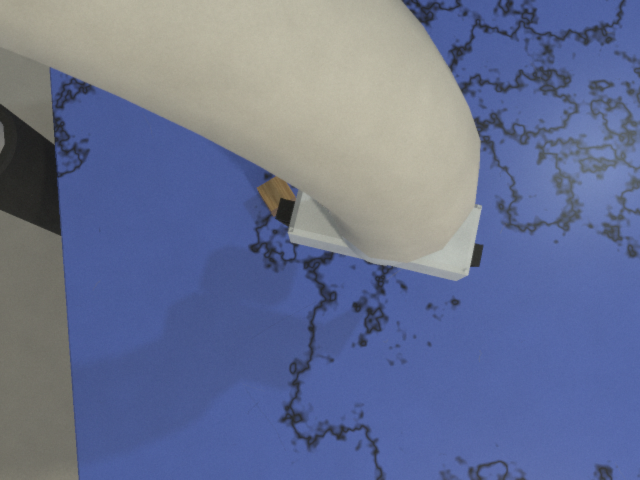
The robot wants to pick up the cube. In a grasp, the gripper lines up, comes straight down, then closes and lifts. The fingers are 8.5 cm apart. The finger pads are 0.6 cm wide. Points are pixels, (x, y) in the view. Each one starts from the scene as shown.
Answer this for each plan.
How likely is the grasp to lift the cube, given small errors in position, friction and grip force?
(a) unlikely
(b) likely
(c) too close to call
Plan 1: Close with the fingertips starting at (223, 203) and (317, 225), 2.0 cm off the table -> a
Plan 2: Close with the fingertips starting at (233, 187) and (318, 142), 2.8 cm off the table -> a
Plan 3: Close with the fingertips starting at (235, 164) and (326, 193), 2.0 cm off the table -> a
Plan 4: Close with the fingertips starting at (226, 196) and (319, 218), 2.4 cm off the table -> a
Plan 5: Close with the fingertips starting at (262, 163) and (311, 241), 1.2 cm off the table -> b
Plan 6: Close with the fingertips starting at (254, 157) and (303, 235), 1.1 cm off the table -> b
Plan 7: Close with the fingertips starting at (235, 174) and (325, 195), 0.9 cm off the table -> a
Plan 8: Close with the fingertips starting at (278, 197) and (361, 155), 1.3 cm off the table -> a
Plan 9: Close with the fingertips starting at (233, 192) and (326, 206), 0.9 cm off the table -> c
